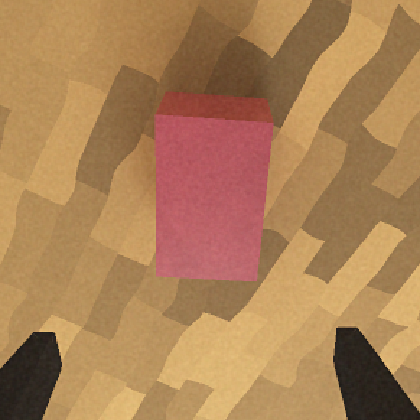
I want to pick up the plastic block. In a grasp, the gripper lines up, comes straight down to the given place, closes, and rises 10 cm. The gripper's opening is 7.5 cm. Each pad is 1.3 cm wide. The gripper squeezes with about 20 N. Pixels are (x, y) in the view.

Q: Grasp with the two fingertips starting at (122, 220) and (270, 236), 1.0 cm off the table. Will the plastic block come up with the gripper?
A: Yes.
